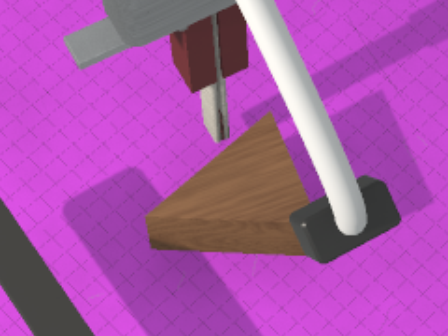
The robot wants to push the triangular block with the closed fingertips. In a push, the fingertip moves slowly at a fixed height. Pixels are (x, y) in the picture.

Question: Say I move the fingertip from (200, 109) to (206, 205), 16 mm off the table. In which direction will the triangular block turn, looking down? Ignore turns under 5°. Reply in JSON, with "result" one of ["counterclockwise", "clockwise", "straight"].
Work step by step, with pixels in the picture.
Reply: In the picture, it goes mostly down.
The center of mass is at (246, 200).
The push's line passes left of the center of mass.
Pushing down, left of the center of mass, turns it counterclockwise.
Answer: {"result": "counterclockwise"}
